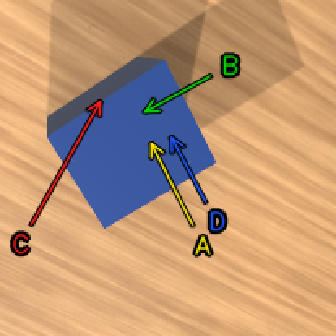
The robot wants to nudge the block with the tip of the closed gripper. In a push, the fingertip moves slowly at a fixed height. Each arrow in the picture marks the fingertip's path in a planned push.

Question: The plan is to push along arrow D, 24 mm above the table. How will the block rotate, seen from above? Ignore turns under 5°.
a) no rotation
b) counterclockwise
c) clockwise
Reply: b
